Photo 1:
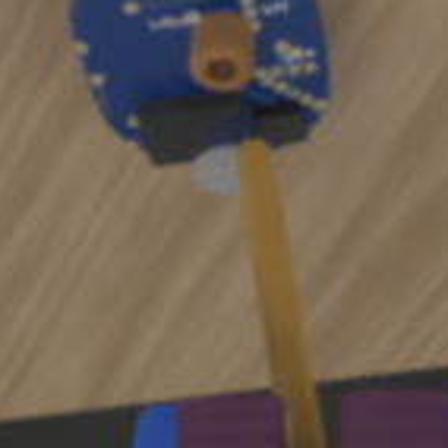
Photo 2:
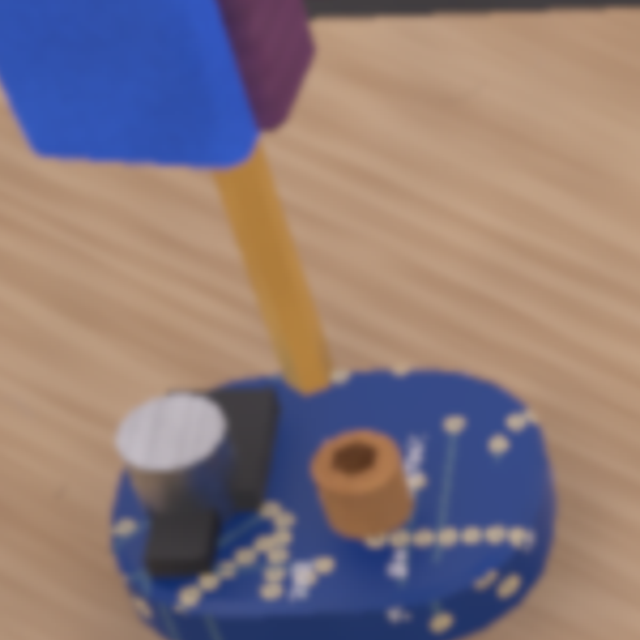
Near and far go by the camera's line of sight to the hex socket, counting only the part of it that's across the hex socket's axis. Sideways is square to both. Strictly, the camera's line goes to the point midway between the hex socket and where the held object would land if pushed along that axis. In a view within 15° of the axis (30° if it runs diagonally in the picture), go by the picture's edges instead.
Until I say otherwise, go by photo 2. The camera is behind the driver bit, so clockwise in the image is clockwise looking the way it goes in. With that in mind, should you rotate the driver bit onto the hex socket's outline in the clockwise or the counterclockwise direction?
Rotate it in the counterclockwise direction.
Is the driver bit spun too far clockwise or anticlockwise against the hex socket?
clockwise
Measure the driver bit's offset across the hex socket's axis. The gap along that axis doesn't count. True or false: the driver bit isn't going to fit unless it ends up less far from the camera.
False
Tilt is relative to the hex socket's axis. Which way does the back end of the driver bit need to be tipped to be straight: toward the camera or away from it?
The back end needs to be tipped away from the camera.
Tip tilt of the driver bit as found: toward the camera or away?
As found, the tip is tilted 8° away from the camera.
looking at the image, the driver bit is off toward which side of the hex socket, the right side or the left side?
the left side
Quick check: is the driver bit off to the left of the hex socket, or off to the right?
It's off to the left.
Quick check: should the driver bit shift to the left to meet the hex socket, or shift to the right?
It should shift to the right.
